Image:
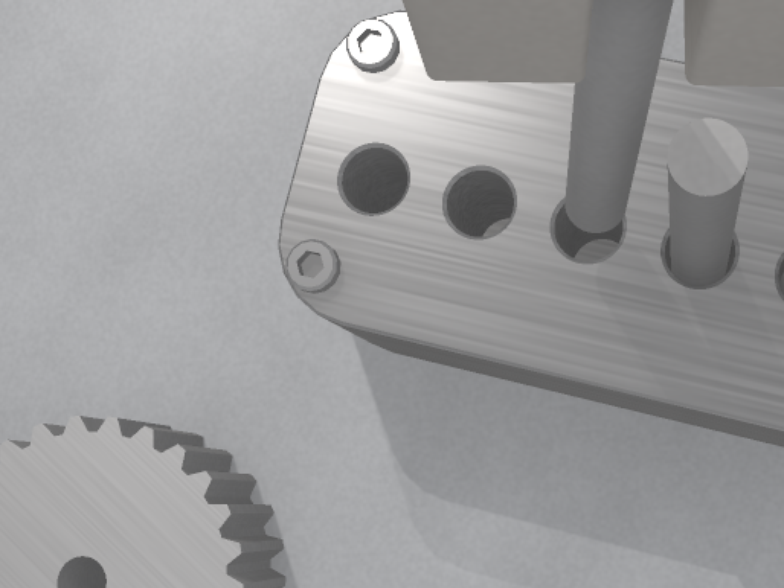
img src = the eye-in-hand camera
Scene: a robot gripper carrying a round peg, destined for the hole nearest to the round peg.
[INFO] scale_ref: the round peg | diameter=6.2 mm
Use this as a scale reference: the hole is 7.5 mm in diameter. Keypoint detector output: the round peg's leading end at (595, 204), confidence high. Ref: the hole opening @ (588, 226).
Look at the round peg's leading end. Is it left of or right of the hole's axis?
Right

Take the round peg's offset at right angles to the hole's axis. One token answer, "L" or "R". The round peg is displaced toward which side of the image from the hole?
R

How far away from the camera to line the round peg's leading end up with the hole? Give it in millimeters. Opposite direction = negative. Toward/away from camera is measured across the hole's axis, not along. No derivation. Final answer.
-0.1

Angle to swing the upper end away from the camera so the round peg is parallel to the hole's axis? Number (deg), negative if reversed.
-4

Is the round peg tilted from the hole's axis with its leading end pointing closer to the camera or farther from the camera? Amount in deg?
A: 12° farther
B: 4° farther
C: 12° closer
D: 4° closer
D

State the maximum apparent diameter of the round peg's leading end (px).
61 px

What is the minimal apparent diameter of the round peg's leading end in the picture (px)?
57 px

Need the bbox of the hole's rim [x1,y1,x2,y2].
[553, 192, 622, 260]

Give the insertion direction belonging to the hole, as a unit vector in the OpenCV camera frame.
[0.11, 0.10, 0.99]

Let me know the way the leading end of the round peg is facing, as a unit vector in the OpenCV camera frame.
[-0.02, 0.21, 0.98]

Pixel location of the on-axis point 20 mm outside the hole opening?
(570, 171)

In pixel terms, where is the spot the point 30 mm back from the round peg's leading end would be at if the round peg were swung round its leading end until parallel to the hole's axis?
(565, 96)
